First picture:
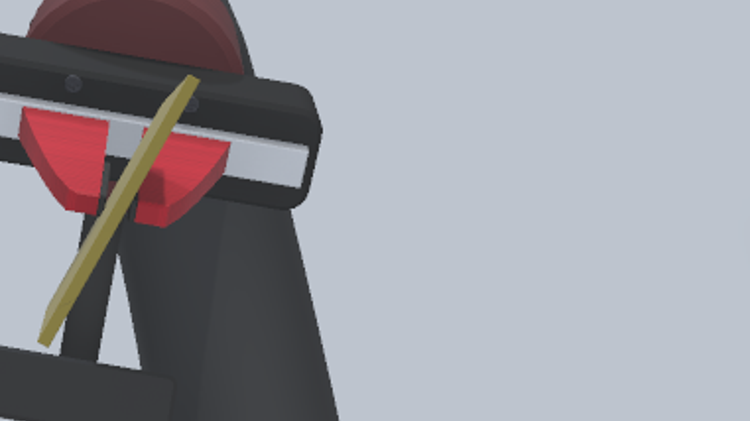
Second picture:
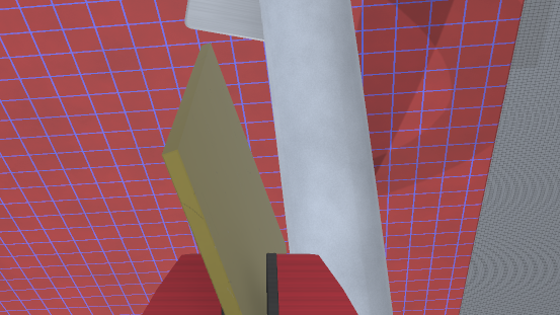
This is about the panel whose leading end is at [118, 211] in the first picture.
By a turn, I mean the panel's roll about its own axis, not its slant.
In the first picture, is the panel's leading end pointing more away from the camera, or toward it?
toward

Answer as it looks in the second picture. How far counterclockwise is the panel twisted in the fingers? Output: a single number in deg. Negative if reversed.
20

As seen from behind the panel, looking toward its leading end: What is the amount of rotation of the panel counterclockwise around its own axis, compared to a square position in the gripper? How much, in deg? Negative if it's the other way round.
20

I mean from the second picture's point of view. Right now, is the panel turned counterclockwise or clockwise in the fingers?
counterclockwise

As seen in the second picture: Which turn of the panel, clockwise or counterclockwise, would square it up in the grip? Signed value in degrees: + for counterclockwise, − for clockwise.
-20
